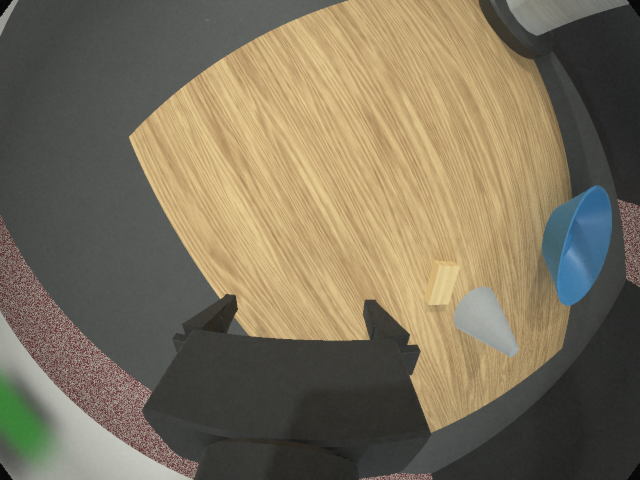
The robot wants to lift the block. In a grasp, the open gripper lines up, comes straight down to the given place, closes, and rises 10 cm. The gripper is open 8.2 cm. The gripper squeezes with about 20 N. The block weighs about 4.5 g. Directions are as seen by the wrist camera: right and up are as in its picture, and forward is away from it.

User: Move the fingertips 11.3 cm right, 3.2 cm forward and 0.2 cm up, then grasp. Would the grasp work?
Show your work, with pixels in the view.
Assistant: Open fingertips: (395, 289) and (478, 285)
Their height above the table: 0.7 cm
Way in: clear.
The fingers overlap it by 0.3 cm from their tips.
Width at the pads: 2.0 cm
Once gripped, the pads press on it head-on.
Weight: about 4.5 g
Center of mass: (441, 283), 0.3 cm horizontally from the middle of where it's gripped
The pads can hold that.
Answer: Yes.

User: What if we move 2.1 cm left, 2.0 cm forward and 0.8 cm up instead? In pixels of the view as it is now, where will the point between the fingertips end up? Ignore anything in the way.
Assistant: (272, 287)

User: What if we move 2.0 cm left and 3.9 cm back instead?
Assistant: (252, 325)
